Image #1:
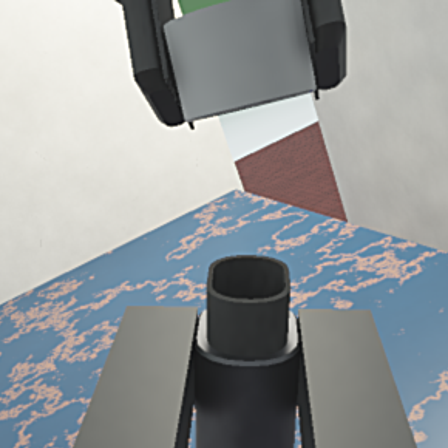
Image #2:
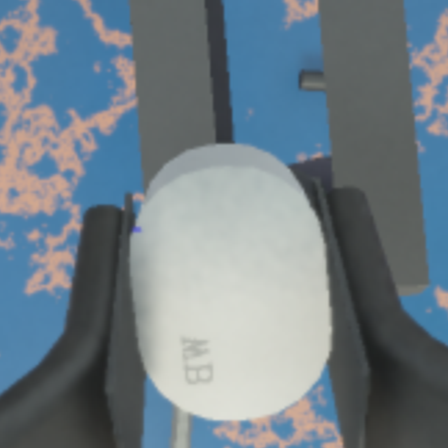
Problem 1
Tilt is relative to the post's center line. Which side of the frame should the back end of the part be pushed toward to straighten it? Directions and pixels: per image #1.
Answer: Right

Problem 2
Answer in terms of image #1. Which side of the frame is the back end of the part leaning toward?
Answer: Left

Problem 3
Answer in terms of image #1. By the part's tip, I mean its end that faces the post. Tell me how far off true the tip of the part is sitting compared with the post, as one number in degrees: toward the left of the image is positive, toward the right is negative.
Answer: -13.3°

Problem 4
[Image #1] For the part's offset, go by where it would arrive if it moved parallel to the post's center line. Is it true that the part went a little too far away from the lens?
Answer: No

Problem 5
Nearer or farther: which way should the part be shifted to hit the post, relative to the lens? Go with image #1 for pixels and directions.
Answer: Farther

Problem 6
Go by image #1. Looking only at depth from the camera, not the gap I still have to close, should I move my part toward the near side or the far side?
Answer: Toward the far side.

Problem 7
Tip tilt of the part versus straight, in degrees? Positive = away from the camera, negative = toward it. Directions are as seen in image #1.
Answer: -11.0°
